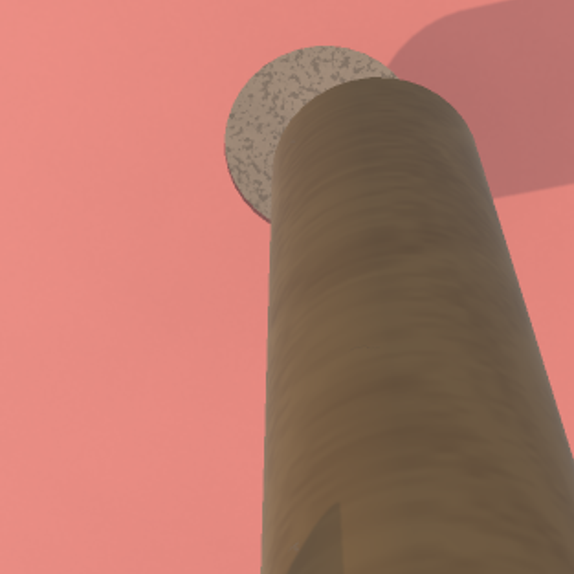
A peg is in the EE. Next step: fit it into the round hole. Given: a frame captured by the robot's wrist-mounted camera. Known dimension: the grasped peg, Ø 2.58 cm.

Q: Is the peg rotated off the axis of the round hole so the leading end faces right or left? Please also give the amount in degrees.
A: right, 1°
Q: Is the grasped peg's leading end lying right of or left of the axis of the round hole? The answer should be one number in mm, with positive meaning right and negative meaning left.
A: 6
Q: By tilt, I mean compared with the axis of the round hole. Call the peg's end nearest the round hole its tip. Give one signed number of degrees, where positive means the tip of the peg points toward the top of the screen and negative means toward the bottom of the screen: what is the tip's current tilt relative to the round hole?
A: 7
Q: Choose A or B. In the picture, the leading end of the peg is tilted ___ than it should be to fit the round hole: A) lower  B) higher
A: B
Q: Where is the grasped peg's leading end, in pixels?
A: [375, 176]
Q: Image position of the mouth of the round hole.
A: [323, 144]
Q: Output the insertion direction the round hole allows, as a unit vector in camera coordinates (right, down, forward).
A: [0.04, -0.33, 0.94]
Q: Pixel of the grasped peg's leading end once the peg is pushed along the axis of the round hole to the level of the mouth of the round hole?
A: [366, 143]
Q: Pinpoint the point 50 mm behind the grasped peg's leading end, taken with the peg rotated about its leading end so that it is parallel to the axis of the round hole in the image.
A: [413, 319]
